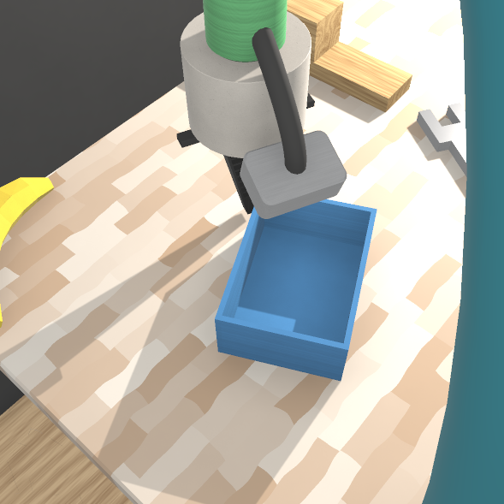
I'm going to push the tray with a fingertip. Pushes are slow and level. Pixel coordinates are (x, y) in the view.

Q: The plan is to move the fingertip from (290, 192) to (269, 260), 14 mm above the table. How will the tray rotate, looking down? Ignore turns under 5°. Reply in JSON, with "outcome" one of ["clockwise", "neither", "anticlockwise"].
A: {"outcome": "anticlockwise"}
